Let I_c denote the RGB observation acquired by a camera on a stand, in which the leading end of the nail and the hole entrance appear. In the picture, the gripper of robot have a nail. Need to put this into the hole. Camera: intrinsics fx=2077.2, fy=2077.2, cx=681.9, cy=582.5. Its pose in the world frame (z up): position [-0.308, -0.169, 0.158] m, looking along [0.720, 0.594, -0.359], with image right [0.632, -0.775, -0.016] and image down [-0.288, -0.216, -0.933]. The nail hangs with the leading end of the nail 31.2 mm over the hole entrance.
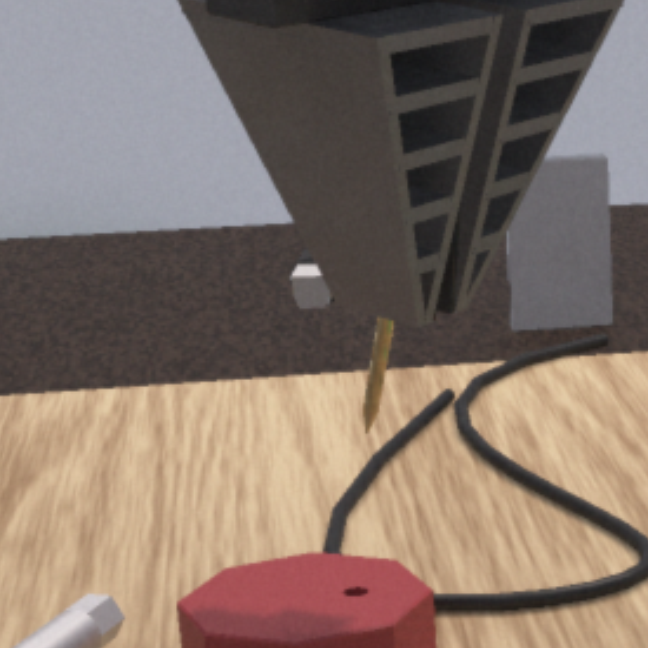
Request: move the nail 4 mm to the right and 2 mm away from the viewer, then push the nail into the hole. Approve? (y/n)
No. That move goes the wrong way. Tilt the nail's rear end 13° to the left, pivoting on its tip. Shift the nail 4 mm to the left and 2 mm away from the viewer. Then guide it straight in.
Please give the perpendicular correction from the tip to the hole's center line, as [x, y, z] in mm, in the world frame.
[-2.1, 4.0, 0.0]
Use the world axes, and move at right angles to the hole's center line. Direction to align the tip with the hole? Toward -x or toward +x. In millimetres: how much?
-x, 2 mm
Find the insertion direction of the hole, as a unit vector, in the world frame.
[0.00, 0.00, -1.00]
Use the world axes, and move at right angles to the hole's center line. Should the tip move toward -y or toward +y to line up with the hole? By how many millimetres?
+y, 4 mm
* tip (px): (366, 433)
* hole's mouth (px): (355, 591)
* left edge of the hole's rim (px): (342, 592)
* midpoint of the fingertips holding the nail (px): (403, 306)
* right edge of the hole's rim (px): (368, 590)
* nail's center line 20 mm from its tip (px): (384, 327)
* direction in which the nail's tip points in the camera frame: [-0.21, 0.92, 0.34]
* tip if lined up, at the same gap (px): (343, 432)
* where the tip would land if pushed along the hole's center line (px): (378, 593)
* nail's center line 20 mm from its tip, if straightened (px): (358, 325)
